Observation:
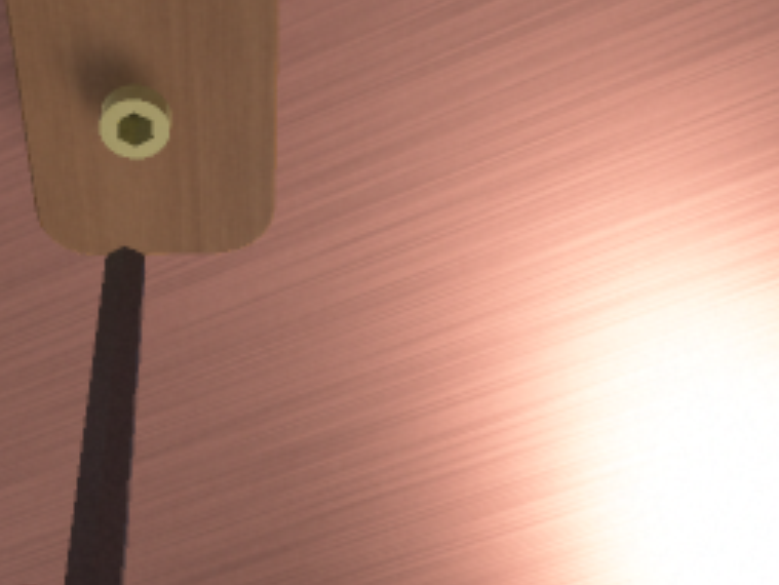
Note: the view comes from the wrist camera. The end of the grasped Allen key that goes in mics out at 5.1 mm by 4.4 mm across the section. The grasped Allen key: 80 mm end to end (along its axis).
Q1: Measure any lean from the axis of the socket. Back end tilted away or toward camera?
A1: toward
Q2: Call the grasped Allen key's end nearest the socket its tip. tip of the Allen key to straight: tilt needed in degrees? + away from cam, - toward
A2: -9°
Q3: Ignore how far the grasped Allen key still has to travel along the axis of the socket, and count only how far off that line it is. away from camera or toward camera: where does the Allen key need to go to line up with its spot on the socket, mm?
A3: toward camera, 2 mm
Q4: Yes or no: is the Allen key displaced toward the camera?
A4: No
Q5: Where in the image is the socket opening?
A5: (134,129)
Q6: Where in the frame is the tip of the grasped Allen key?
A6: (125,263)
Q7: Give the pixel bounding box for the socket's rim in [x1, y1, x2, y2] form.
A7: [116, 113, 153, 145]
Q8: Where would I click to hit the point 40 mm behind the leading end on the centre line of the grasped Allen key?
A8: (102,502)
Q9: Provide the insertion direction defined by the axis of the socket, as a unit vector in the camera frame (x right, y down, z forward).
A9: [-0.07, -0.63, 0.78]
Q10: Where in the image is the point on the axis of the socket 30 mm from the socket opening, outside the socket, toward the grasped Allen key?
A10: (123,279)
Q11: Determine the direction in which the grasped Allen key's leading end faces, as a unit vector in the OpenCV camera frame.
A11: [-0.08, -0.50, 0.86]
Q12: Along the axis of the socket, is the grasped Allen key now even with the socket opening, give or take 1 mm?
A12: No
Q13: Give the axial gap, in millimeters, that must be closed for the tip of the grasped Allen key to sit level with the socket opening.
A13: 24 mm
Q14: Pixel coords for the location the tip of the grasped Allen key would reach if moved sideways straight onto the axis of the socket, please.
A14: (125,246)
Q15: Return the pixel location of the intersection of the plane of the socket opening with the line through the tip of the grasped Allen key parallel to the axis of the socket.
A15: (135,145)
